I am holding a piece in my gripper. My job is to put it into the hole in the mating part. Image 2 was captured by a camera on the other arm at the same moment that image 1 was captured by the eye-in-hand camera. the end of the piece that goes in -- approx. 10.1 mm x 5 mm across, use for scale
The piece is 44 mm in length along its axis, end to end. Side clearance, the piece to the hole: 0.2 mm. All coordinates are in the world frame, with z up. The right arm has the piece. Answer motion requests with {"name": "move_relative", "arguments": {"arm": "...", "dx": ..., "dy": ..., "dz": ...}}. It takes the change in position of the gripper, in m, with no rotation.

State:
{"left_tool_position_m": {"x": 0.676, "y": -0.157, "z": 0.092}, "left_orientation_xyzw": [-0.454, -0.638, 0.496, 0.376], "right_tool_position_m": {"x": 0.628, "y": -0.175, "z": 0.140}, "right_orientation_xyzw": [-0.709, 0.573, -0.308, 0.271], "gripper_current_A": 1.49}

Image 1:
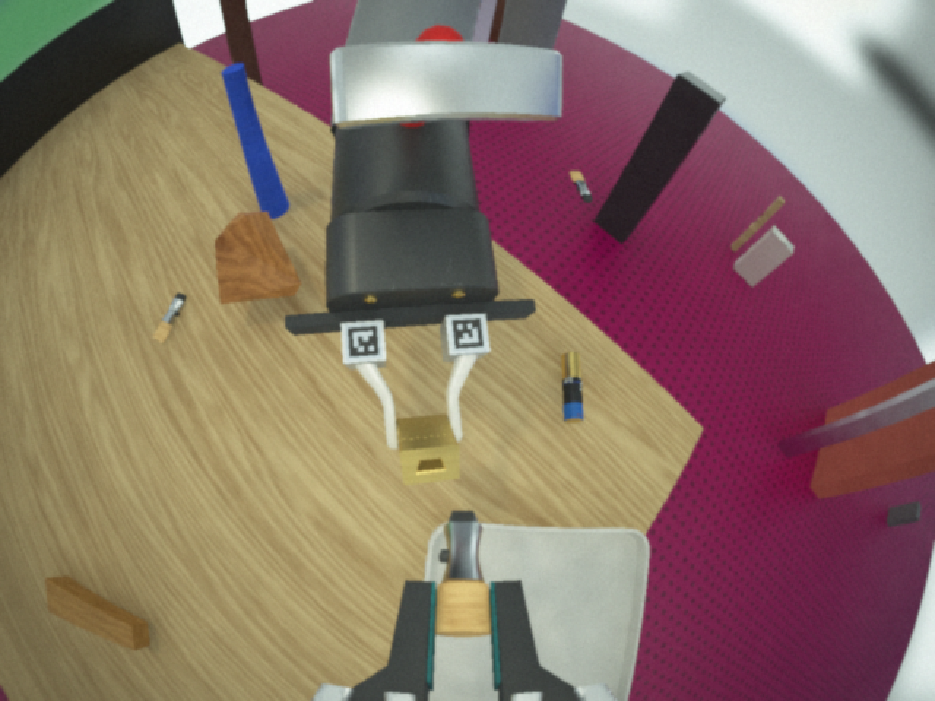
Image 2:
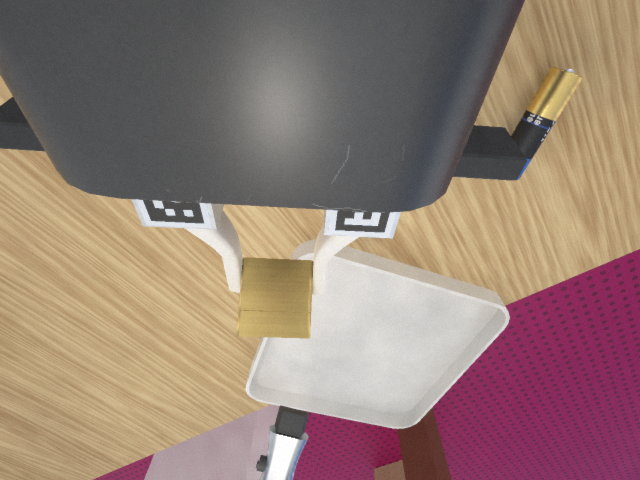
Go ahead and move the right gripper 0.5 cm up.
{"name": "move_relative", "arguments": {"arm": "right", "dx": 0.000, "dy": 0.000, "dz": 0.005}}
